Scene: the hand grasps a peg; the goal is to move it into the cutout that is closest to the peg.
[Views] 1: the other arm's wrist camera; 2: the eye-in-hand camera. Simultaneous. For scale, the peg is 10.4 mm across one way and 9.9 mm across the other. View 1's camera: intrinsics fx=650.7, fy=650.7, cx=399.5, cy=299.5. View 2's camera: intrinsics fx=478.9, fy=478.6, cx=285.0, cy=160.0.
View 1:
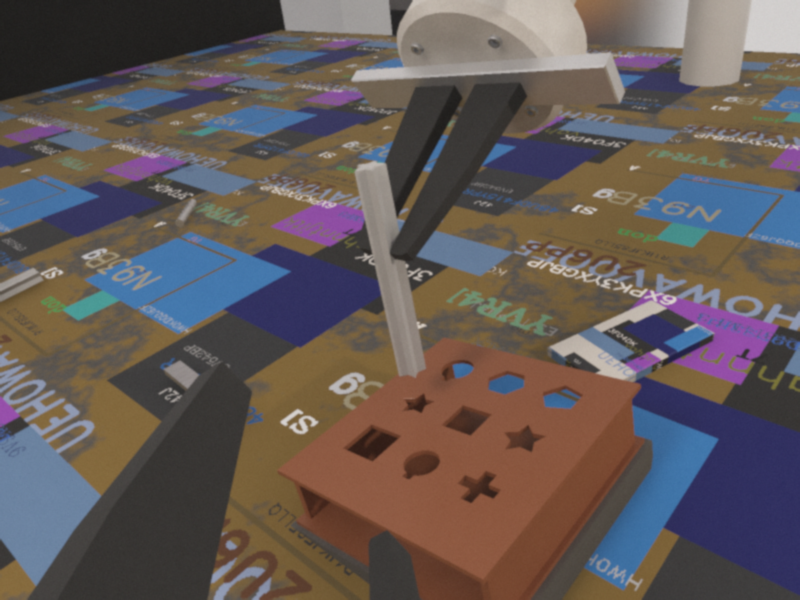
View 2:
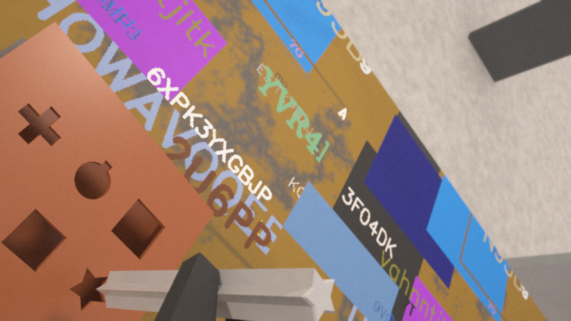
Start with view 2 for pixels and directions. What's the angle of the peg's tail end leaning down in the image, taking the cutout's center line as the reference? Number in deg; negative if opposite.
-1
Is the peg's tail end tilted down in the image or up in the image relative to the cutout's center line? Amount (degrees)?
up, 1 degree
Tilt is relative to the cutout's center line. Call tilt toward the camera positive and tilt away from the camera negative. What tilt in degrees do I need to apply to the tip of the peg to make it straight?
+2°
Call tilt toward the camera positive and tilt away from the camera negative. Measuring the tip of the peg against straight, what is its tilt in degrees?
-2°
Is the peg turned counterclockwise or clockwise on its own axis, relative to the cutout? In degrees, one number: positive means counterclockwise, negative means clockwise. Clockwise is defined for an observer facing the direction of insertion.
+1
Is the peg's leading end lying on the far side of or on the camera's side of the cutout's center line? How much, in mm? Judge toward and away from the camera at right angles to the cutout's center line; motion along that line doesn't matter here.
camera's side, 1 mm
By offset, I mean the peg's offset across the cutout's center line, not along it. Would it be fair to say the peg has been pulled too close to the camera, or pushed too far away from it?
pulled
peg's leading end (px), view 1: [411, 371]
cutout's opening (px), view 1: [417, 403]
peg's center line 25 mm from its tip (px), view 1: [399, 313]
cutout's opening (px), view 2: [90, 289]
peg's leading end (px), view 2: [112, 289]
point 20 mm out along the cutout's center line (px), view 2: [124, 292]
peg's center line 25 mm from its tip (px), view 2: [160, 290]
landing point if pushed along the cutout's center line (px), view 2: [87, 287]
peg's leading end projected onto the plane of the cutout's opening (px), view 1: [419, 404]
